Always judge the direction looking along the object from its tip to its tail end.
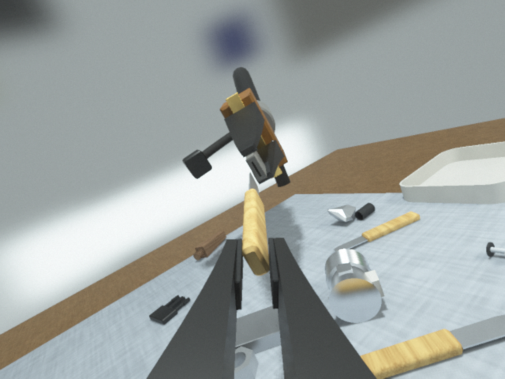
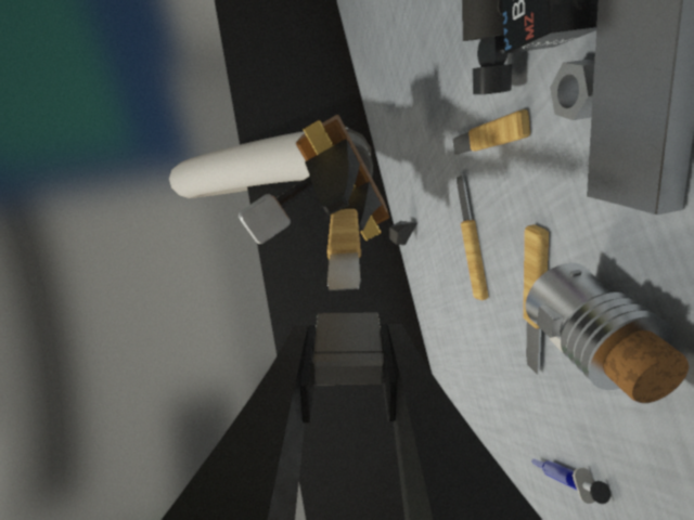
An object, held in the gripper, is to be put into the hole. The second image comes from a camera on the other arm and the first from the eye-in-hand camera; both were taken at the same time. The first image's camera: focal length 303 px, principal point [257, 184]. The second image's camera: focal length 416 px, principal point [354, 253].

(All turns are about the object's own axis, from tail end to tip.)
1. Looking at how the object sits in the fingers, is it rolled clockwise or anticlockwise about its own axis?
Clockwise
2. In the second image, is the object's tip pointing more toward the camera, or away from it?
Toward
